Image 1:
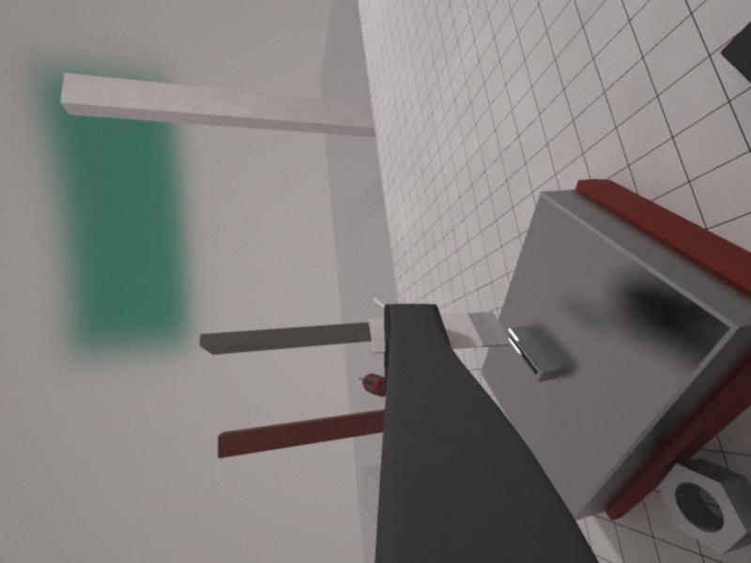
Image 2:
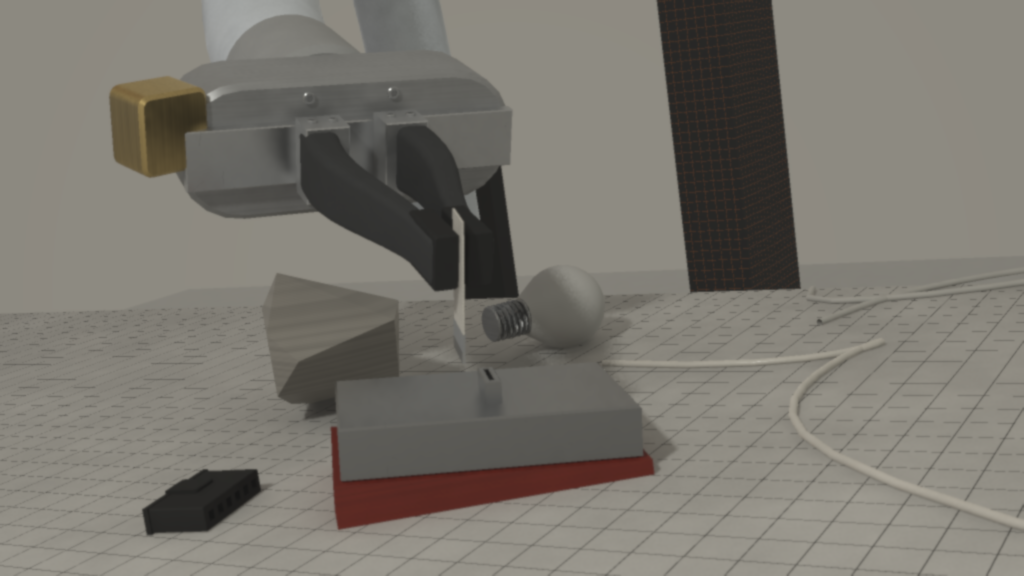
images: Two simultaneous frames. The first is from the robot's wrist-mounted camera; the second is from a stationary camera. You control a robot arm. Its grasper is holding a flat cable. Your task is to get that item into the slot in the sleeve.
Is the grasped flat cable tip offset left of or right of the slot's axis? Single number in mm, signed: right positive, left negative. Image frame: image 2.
-9.4
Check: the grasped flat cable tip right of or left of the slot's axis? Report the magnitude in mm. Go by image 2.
9.4 mm left
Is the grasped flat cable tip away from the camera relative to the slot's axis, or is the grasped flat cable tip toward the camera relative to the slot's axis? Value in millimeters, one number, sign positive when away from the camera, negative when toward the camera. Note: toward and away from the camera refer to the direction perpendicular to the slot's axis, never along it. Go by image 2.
-6.2
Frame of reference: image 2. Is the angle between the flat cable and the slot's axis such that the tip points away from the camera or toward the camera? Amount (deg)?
8° away
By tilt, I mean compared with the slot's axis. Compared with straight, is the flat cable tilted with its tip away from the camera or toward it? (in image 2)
It's tilted with its tip away from the camera.
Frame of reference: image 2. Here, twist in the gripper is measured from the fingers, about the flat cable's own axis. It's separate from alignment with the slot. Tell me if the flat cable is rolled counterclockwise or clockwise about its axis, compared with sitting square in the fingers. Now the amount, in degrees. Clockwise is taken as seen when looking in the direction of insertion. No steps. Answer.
11° clockwise
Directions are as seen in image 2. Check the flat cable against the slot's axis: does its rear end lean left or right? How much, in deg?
2° right
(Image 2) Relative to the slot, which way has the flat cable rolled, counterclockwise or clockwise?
counterclockwise
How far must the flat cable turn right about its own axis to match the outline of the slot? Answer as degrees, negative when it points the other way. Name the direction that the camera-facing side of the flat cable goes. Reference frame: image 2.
-4
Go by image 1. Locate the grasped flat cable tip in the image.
(501, 327)
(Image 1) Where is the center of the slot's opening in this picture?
(522, 354)
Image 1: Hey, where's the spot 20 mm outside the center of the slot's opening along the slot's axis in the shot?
(473, 362)
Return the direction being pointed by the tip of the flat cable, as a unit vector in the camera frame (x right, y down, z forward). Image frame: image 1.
[0.99, -0.04, 0.10]
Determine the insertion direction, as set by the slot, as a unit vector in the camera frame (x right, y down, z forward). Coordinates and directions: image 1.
[0.97, -0.11, 0.23]
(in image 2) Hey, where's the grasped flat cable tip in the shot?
(459, 354)
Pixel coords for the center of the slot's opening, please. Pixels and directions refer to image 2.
(489, 374)
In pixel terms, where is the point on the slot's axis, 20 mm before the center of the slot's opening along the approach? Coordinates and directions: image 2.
(486, 315)
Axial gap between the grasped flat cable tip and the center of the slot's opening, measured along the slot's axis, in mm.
8.3 mm
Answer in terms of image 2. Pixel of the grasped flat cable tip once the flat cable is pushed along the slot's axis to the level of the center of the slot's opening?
(460, 379)
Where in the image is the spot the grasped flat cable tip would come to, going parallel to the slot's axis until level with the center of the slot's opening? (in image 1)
(522, 324)
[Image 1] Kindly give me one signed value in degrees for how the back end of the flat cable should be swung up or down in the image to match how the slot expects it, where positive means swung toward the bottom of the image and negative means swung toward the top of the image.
+6°
